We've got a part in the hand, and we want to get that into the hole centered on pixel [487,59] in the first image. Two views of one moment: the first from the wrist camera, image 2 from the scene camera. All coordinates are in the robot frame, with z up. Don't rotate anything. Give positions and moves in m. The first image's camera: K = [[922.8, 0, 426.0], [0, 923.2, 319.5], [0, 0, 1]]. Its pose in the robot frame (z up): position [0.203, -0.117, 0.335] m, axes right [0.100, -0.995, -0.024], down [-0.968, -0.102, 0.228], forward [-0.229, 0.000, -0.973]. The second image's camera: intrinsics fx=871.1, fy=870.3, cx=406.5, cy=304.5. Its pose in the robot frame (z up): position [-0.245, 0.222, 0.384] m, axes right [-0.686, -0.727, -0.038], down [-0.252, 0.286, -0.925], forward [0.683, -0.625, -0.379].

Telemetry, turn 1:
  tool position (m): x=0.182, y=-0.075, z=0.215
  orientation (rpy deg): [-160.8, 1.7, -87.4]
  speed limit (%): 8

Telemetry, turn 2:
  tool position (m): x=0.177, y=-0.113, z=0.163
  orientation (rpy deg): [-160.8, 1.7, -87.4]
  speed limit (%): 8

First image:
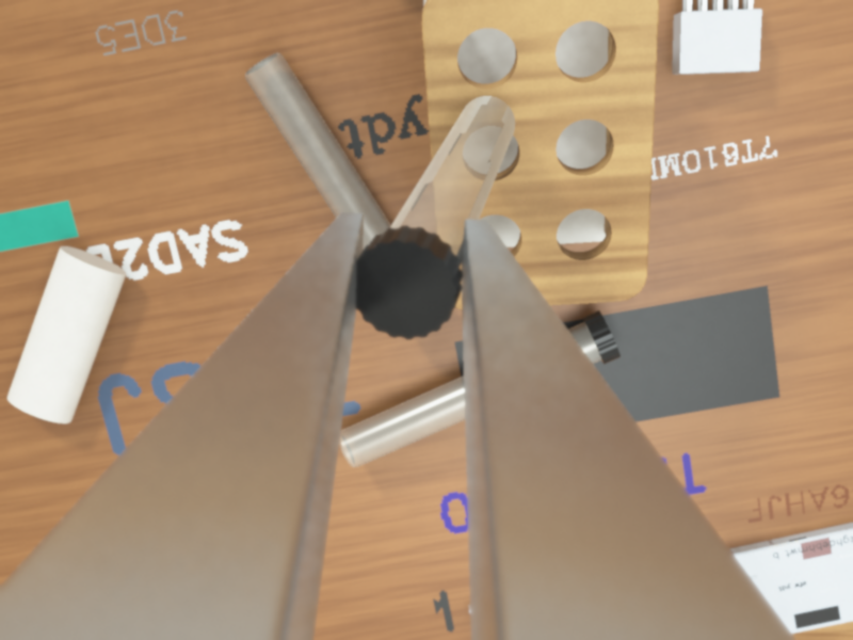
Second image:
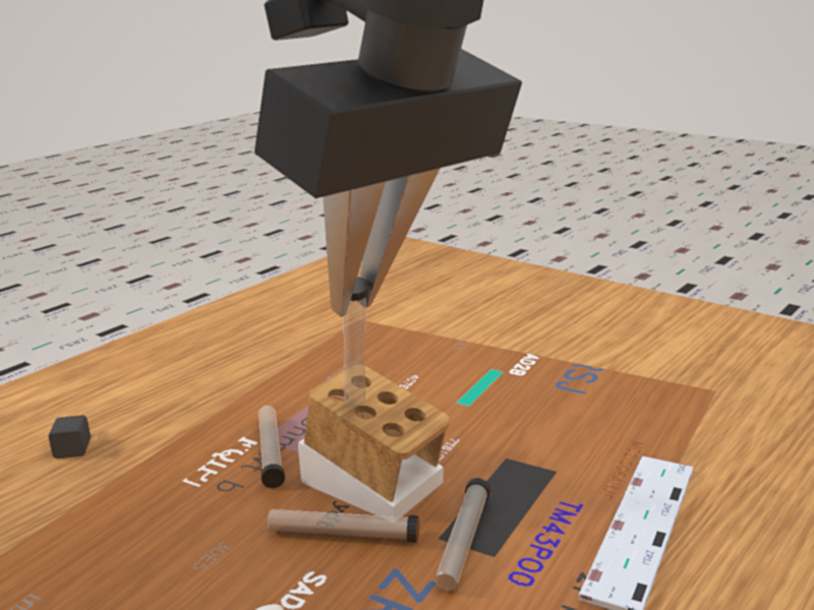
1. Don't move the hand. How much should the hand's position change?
x=0.000, y=0.000, z=0.000

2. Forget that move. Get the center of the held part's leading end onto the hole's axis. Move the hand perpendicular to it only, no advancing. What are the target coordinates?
x=0.192, y=-0.111, z=0.167

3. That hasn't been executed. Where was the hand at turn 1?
x=0.182, y=-0.075, z=0.215
